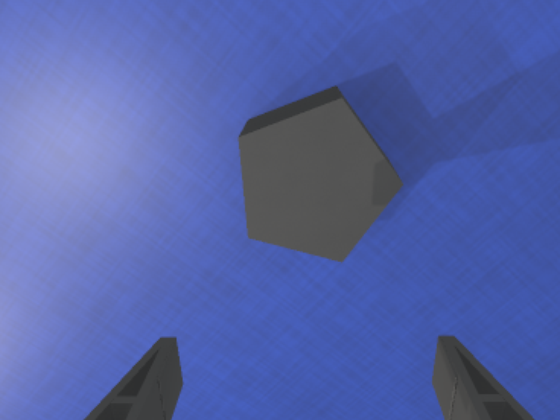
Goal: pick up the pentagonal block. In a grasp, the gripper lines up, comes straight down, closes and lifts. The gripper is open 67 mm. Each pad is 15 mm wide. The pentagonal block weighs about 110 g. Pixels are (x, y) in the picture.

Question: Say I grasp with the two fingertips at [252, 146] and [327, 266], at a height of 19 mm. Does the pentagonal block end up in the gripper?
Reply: No.
